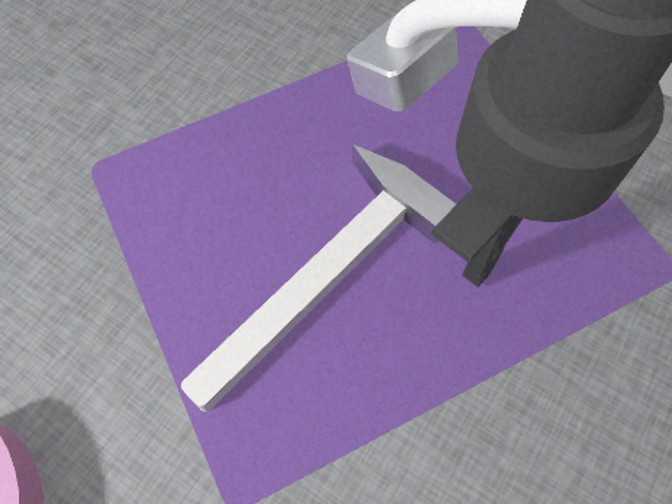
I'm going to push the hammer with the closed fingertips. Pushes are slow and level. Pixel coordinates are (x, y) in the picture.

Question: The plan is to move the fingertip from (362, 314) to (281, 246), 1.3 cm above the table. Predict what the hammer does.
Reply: It slides, and turns clockwise by about 30° (seen from above).
